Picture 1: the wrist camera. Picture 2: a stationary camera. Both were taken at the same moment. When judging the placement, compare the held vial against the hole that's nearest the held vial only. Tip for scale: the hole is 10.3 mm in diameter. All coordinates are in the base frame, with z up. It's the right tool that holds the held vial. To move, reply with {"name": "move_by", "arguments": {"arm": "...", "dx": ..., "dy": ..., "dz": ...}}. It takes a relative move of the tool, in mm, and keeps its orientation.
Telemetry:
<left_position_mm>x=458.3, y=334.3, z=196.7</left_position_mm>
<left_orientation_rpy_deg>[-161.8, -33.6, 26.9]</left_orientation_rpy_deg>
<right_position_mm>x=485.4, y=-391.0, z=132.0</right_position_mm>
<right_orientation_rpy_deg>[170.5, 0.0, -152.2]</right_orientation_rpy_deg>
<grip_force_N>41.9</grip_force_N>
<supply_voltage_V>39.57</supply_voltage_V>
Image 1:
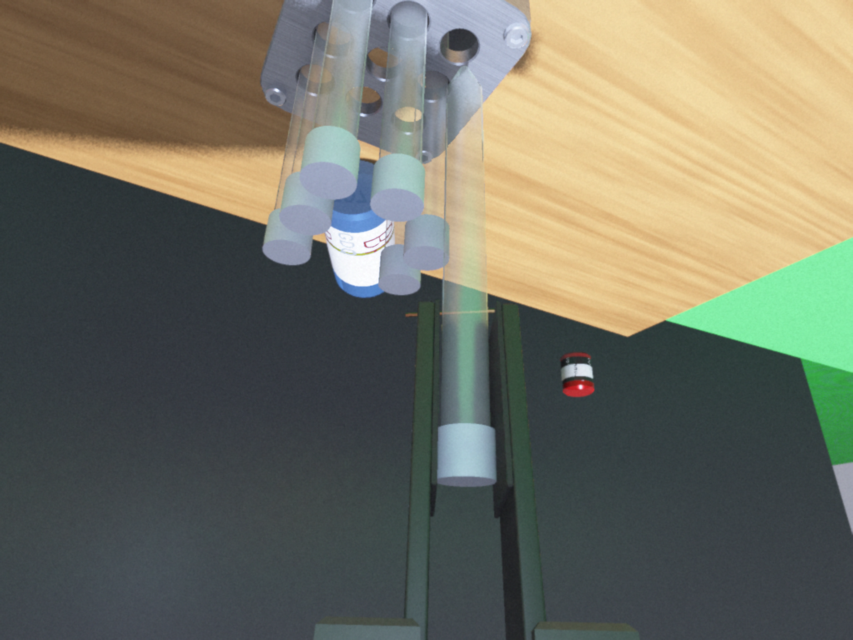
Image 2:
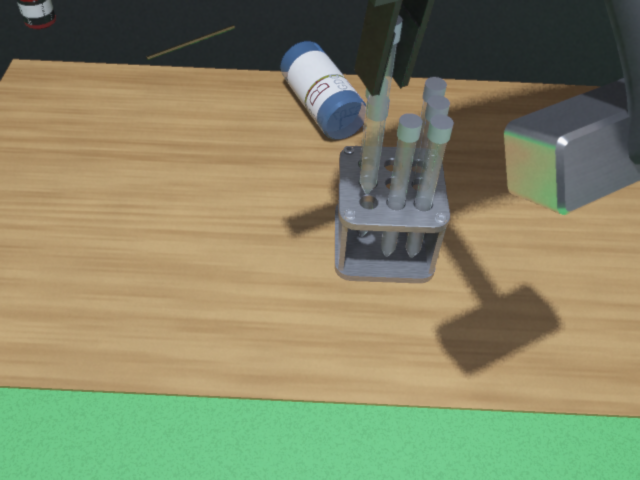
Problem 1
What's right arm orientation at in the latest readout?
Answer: [170.5, 0.0, -152.2]
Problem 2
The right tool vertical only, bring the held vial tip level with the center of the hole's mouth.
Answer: {"name": "move_by", "arguments": {"arm": "right", "dx": 0.0, "dy": 0.0, "dz": -7.1}}
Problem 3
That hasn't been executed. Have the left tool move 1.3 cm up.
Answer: {"name": "move_by", "arguments": {"arm": "left", "dx": 0.0, "dy": 0.0, "dz": 13.0}}
